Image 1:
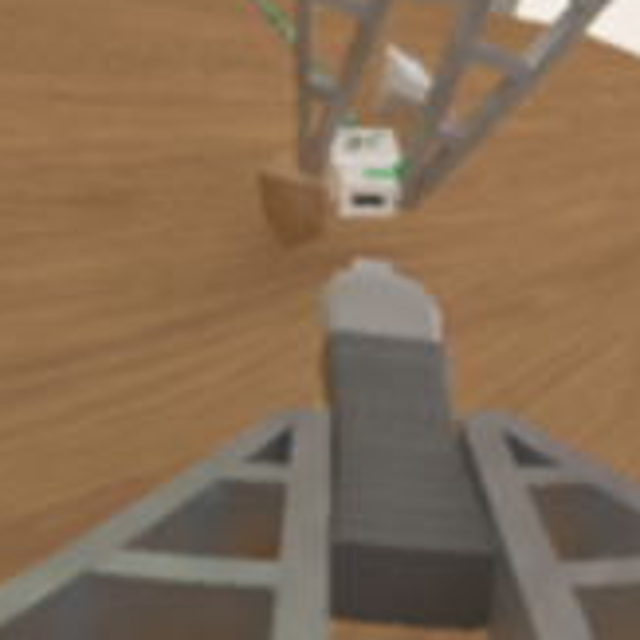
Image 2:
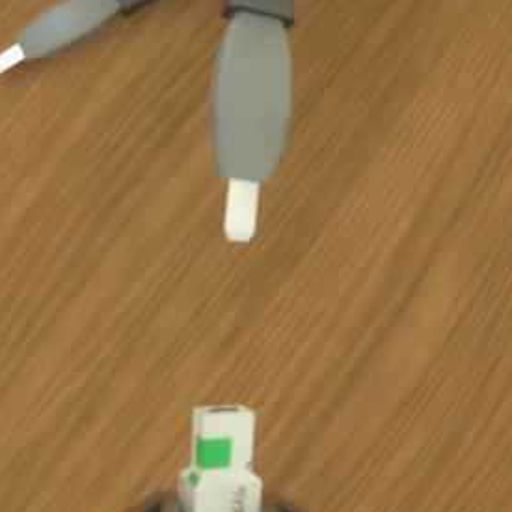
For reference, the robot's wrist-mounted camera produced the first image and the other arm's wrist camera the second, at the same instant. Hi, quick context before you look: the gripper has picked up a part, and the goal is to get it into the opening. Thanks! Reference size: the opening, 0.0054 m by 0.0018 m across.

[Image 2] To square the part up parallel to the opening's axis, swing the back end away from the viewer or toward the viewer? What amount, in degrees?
4° away
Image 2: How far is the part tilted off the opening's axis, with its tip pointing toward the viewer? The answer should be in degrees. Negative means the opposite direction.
-4
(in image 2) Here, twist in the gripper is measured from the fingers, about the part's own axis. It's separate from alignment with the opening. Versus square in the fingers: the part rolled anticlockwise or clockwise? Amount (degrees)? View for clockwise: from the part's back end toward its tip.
Hard to tell from this view: somewhere between 21° clockwise and 8° anticlockwise. I'd look again from closer, or from another side.
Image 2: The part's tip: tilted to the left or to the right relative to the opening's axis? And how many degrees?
4° left
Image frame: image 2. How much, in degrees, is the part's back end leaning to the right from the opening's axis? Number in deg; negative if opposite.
+4
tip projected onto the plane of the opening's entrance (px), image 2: [229, 409]
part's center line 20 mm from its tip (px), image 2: [248, 125]
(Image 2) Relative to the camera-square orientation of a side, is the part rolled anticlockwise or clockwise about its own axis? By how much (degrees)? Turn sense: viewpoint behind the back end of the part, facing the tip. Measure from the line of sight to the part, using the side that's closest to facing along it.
Hard to tell from this view: probably between 6° anticlockwise and 35° anticlockwise. I'd look again from closer, or from another side.
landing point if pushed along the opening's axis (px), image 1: [361, 201]
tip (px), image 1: [371, 263]
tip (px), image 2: [237, 240]
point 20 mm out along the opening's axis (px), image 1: [375, 241]
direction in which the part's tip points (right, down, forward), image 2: [-0.10, 0.99, 0.03]
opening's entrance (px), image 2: [223, 409]
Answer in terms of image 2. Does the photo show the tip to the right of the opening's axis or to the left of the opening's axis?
right
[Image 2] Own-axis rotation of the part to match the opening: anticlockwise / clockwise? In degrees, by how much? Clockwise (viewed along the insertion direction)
Hard to tell from this view: probably between 1° clockwise and 28° anticlockwise. I'd look again from closer, or from another side.
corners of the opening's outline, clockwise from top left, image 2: [207, 409], [236, 407], [240, 410], [210, 411]
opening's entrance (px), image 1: [368, 200]
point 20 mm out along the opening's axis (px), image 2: [229, 293]
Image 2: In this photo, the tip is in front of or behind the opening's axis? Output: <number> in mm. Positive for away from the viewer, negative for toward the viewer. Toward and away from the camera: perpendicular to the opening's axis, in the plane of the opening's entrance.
+0.6
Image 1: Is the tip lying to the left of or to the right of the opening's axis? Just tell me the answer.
left
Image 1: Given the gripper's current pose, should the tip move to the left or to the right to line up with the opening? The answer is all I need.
right
